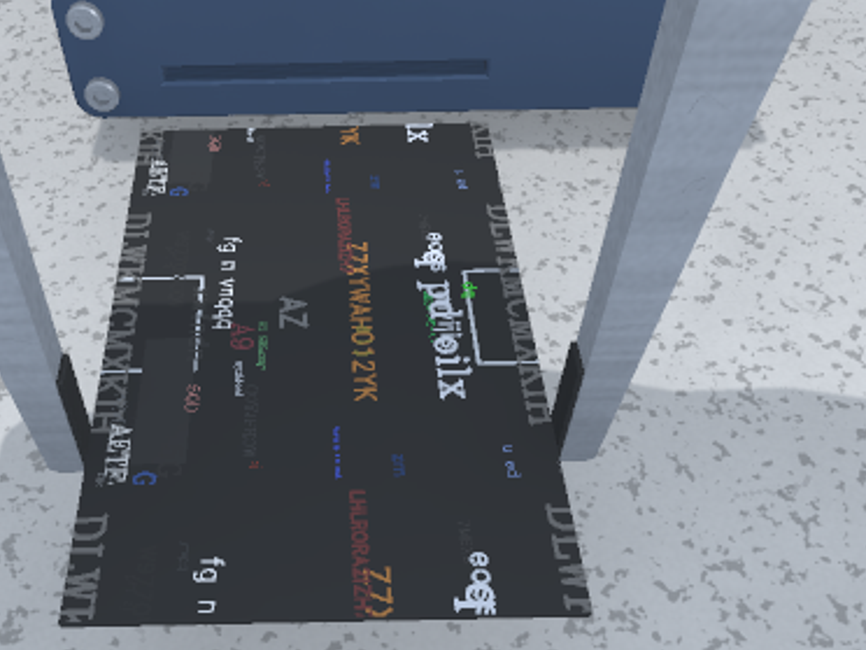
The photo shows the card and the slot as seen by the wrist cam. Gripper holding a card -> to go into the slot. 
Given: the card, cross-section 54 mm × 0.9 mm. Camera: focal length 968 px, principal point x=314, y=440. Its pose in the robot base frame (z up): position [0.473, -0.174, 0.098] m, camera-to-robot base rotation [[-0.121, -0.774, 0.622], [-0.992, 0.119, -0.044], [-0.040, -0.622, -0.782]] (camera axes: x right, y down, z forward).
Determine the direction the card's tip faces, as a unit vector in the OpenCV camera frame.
[-0.01, -0.78, 0.62]

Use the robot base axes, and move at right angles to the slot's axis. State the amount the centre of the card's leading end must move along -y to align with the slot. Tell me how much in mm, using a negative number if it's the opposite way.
0.9

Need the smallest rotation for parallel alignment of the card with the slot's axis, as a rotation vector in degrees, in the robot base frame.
[0, 0, -2]

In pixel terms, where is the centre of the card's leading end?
x=314, y=128

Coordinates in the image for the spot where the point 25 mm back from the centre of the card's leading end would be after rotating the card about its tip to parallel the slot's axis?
x=309, y=232

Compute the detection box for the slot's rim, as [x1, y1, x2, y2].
[161, 62, 487, 82]

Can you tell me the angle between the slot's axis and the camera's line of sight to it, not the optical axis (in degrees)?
31

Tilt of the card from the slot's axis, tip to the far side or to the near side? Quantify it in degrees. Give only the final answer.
0 deg

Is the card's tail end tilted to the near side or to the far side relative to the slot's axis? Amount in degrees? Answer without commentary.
0 deg

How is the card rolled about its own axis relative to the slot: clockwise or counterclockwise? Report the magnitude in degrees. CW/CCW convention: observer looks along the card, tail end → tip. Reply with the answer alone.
1 deg clockwise

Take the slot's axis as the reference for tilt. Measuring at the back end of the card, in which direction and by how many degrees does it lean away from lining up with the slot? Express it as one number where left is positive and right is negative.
-2°

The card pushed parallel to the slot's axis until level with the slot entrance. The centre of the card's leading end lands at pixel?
x=317, y=58

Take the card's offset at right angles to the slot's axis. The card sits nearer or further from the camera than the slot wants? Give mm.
Nearer, 2.6 mm.

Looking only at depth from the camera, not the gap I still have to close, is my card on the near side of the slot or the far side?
It's on the near side.

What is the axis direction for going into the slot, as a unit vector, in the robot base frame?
[0.99, -0.15, 0.00]
